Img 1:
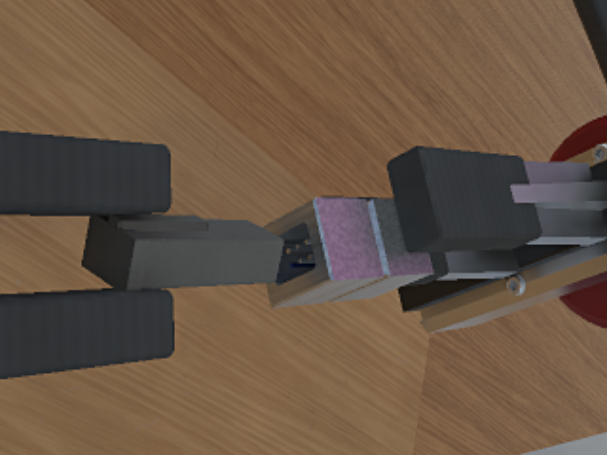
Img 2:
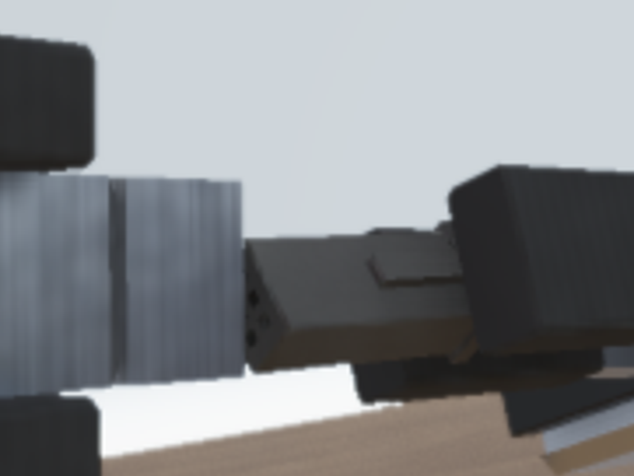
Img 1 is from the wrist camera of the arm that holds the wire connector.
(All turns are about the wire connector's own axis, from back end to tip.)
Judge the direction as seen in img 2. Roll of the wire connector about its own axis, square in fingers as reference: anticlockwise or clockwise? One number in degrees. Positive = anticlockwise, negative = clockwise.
20
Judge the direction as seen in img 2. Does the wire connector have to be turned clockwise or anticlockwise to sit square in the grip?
clockwise
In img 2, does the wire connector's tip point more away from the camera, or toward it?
toward
